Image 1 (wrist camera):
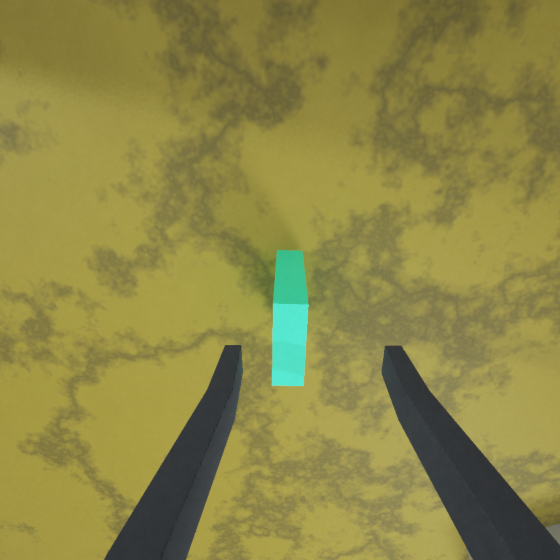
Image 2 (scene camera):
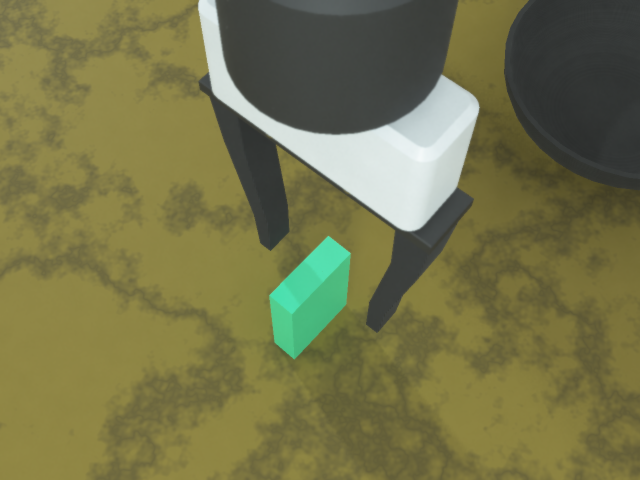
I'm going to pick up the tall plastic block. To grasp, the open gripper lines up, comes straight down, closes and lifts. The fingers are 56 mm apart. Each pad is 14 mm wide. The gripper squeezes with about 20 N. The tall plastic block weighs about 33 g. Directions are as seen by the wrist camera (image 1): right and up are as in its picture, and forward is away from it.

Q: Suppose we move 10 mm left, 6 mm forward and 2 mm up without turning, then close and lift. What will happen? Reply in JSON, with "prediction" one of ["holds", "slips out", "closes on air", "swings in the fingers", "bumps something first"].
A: {"prediction": "closes on air"}

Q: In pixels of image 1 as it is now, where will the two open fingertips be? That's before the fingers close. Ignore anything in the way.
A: [219, 352] and [354, 353]

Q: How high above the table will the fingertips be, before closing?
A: 66 mm

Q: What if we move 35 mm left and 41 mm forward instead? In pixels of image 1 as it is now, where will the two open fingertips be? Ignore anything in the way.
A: [181, 341] and [291, 342]

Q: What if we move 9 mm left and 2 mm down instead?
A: [220, 364] and [361, 365]
